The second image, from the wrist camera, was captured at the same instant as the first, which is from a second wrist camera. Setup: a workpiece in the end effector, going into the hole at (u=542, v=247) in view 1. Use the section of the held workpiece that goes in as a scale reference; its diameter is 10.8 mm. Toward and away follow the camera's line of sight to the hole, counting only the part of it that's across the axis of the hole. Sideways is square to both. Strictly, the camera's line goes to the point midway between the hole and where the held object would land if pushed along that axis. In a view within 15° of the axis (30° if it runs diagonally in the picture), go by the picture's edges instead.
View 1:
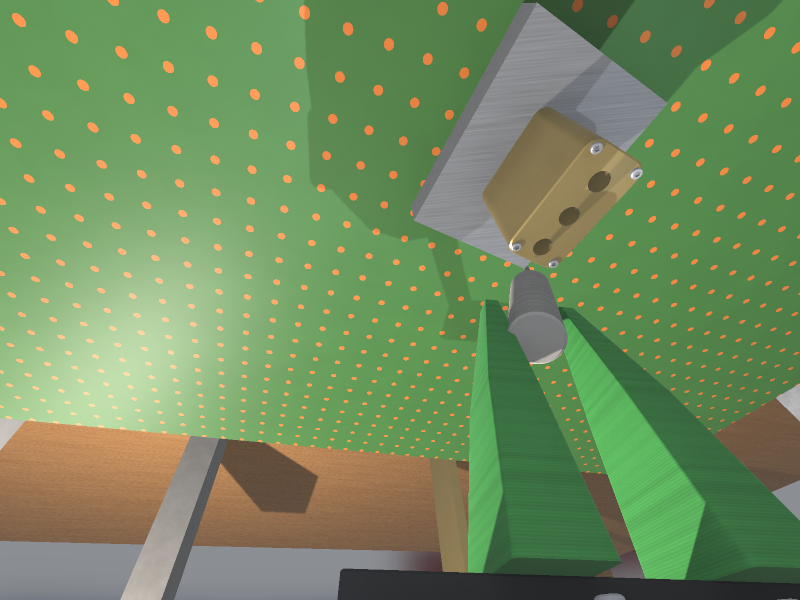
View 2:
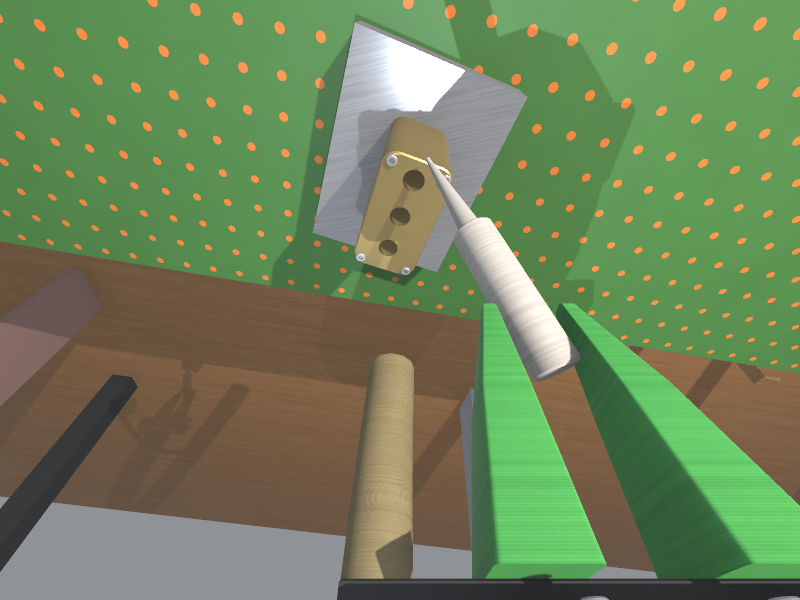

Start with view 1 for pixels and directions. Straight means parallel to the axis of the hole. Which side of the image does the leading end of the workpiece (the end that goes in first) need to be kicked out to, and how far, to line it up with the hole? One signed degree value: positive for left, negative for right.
3°
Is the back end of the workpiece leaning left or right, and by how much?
Left, 3°
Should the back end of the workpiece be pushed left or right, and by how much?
Right, 3°
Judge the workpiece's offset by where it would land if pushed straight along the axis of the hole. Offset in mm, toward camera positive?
-4.6 mm
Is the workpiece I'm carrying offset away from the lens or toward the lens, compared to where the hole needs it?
It's offset away from the lens.
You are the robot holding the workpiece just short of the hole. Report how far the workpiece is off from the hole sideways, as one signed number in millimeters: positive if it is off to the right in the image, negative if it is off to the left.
-15.0 mm
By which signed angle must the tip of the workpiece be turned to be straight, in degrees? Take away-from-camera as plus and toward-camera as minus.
-31°
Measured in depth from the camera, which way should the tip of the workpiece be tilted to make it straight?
Toward the camera
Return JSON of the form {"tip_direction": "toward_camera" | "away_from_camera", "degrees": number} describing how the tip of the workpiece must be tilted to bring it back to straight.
{"tip_direction": "toward_camera", "degrees": 31}
